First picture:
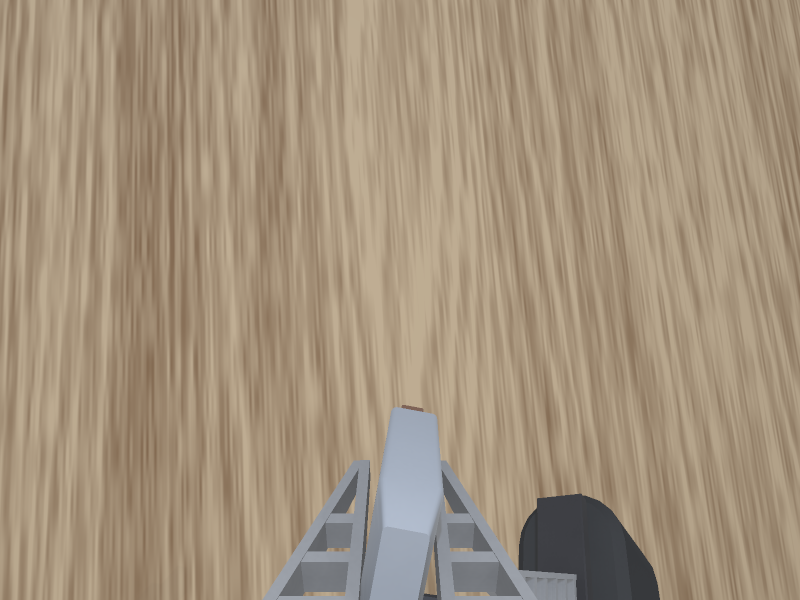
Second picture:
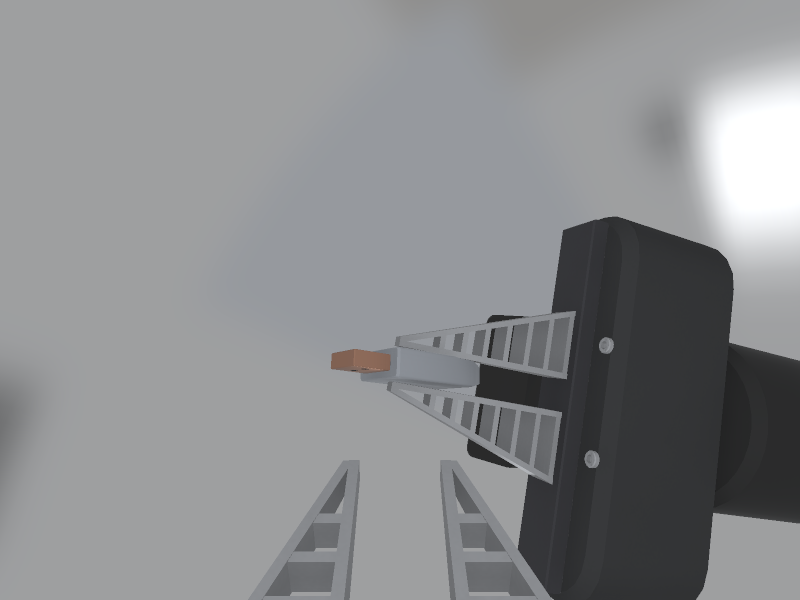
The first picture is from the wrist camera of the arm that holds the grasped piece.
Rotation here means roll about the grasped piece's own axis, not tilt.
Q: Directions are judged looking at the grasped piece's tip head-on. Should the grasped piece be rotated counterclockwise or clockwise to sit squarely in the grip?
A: clockwise

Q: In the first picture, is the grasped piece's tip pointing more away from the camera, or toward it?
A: away

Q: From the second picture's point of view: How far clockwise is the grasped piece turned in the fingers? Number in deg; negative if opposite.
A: -10
